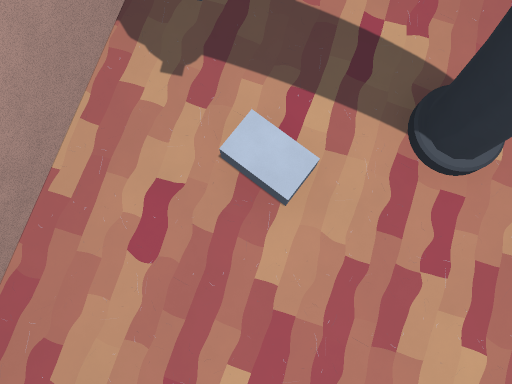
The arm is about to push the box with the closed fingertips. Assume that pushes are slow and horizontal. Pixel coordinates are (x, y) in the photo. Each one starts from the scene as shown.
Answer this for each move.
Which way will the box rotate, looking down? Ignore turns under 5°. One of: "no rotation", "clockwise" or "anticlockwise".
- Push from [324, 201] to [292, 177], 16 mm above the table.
no rotation
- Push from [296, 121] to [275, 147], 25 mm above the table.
no rotation
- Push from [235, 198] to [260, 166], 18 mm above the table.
no rotation
